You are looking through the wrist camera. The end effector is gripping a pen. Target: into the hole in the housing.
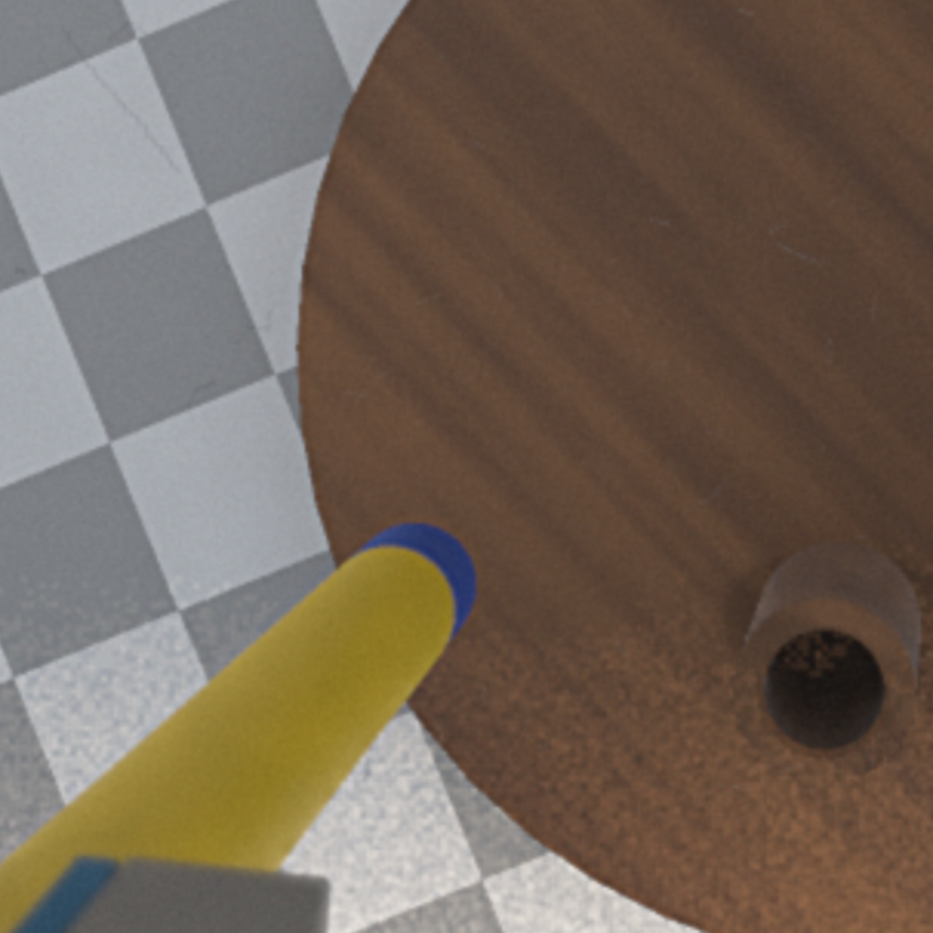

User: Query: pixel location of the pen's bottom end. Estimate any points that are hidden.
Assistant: (416, 582)
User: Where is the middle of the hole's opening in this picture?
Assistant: (824, 691)
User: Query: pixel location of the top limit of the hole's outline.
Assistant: (824, 631)
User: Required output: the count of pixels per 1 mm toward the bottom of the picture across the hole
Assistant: 11.4
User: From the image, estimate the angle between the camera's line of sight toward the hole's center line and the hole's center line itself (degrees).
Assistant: 13.8°
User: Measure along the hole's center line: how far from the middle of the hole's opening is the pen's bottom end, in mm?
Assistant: Can't tell exactly from nearly end-on: roughly 4 to 28 mm. A side view would settle it.
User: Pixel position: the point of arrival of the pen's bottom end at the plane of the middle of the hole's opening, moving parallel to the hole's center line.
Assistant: (464, 538)
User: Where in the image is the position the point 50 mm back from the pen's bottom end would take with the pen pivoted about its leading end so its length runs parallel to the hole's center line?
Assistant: (241, 743)
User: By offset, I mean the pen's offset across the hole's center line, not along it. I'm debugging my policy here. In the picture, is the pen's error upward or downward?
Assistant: Upward
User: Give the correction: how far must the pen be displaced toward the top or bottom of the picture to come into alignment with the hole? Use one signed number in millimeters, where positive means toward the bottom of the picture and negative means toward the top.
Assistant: +13.2 mm
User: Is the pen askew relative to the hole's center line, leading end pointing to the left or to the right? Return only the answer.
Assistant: Left
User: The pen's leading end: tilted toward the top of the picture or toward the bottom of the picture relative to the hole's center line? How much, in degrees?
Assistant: Down, 1.5°
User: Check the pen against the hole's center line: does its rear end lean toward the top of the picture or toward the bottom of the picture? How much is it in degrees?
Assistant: Up, 1.5°
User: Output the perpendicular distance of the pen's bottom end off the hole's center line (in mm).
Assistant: 34.5 mm
